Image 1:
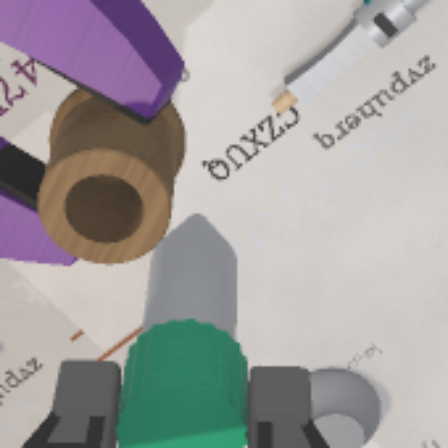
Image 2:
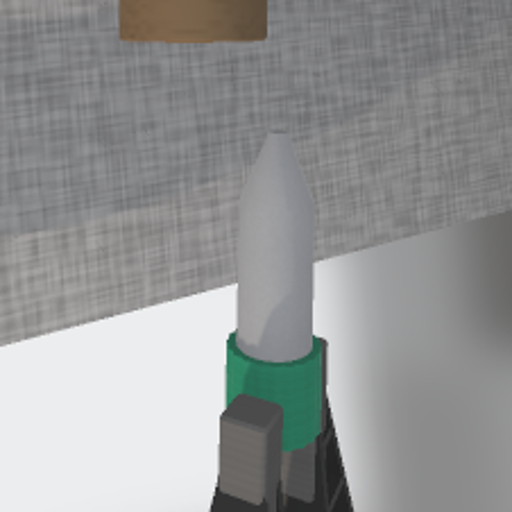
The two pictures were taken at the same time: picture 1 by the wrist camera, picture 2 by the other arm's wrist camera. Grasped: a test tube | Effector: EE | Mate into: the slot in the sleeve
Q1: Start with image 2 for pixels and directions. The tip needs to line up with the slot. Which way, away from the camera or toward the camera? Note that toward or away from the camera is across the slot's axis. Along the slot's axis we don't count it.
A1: Toward
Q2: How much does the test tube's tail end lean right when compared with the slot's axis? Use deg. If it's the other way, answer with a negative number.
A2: -1.4
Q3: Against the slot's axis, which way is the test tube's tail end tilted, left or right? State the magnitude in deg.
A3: Left, 1.4 degrees
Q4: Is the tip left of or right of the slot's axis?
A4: Right
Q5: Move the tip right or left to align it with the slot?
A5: Left
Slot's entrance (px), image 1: [104, 209]
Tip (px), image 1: [197, 222]
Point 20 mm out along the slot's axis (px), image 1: [91, 270]
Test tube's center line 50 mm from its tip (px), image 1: [181, 431]
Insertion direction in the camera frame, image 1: [0.03, -0.50, 0.86]
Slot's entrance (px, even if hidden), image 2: [193, 39]
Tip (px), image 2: [278, 132]
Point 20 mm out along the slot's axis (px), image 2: [192, 162]
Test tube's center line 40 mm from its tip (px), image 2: [273, 358]
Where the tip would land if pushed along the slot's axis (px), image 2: [277, 37]
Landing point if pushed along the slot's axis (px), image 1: [200, 172]
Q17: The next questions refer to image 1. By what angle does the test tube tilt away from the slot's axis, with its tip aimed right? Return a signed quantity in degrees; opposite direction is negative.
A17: 0.1
